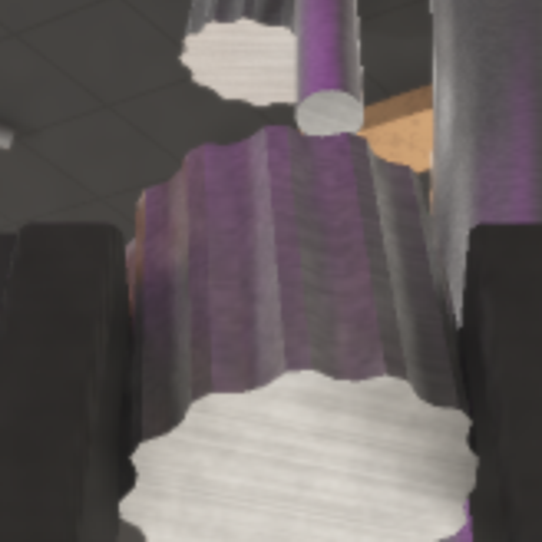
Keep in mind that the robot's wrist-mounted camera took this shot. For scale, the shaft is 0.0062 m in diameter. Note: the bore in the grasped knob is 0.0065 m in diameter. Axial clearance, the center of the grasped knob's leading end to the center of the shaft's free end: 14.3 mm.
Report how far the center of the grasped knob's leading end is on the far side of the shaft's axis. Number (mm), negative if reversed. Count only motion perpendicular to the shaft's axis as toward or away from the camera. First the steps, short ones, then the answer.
Leading end at [281, 238], shaft at [330, 116]
Gap along the axis ≈ 14.3 mm
Pushed straight on, it lands at [283, 119]
Its miss has a component of 1.8 px farther from the camera
Scale that way ≈ 8.6 px/mm
Offset = 1.8 / 8.6 = 0.2 mm
Final answer: 0.2
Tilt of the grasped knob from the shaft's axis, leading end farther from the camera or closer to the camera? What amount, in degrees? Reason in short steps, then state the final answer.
Leading end at [281, 238]
20 mm back along its center line: [303, 471]
If it were straight, that would be at [278, 461]
The difference has a component of 11.4 px farther from the camera
At about 9.77 px/mm, that's 11.4 / 9.77 = 1.2 mm
Its rear end leans asin(1.2 / 20) = 3° that way, so its leading end points closer to the camera
Final answer: 3° closer
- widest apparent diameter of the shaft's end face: 68 px
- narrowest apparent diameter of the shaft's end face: 53 px
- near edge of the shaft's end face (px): [330, 90]
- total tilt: 6°
